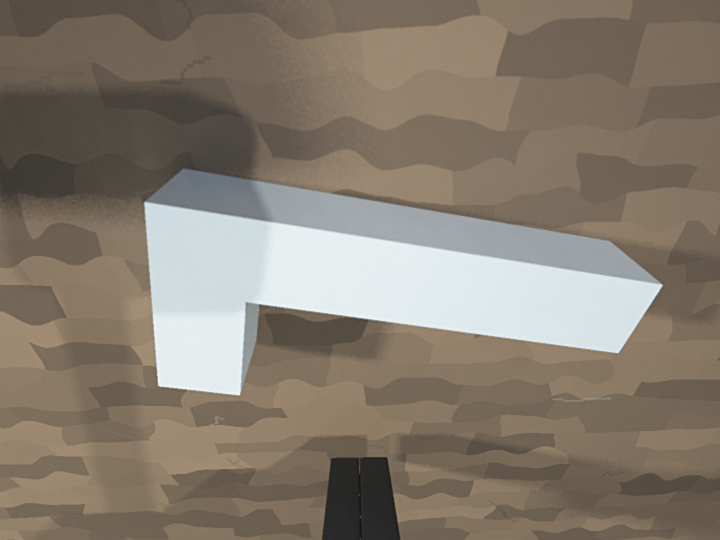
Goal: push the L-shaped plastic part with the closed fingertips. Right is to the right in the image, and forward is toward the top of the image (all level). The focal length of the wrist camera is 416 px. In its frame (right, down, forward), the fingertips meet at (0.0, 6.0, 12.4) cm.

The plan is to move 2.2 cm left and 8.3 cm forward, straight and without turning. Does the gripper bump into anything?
Yes.
